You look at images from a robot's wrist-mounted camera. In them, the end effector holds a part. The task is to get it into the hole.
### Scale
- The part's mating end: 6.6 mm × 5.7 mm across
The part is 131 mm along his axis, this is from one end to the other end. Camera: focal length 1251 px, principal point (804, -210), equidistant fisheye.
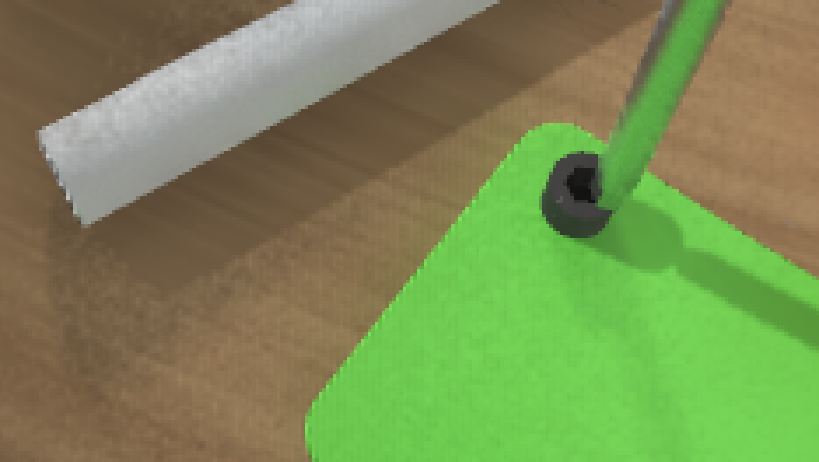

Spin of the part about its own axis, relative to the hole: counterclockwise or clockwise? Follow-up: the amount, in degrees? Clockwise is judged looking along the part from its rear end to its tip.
Clockwise, 9°
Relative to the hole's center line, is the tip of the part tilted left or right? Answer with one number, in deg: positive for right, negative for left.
1
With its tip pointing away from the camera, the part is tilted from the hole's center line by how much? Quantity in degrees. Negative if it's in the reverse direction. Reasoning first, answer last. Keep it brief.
Tip at (609, 192)
50 mm back along its center line: (663, 77)
If it were straight, that would be at (691, 35)
The difference has a component of 48.0 px closer to the camera
At about 6.83 px/mm, that's 48.0 / 6.83 = 7.0 mm
Its rear end leans asin(7.0 / 50) = 8° that way, so its tip points farther from the camera
So: 8
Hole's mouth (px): (586, 184)
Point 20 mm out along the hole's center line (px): (611, 130)
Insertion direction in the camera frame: [-0.33, 0.65, 0.69]
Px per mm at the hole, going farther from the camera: 5.6
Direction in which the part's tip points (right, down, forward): [-0.27, 0.56, 0.78]
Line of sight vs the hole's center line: 26°
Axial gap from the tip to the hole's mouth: 2.4 mm
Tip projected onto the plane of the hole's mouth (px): (606, 198)
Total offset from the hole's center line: 3.9 mm
